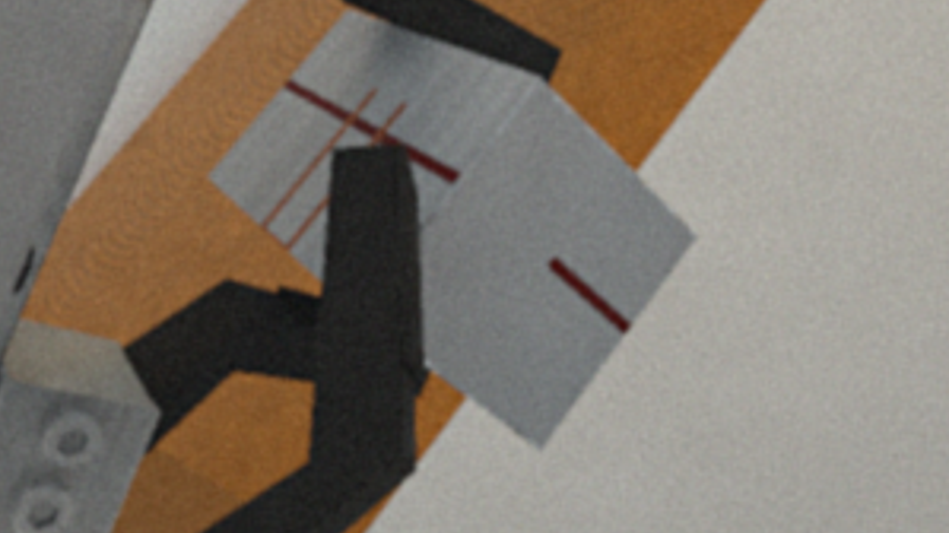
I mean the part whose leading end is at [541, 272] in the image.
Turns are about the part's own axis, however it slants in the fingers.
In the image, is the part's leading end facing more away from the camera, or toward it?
toward
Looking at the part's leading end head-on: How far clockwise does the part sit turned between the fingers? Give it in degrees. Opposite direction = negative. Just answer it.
18
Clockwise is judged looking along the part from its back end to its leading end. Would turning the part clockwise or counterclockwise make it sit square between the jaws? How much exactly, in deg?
clockwise, 18 degrees
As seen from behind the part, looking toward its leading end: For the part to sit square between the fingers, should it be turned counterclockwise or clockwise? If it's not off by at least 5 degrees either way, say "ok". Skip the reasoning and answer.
clockwise
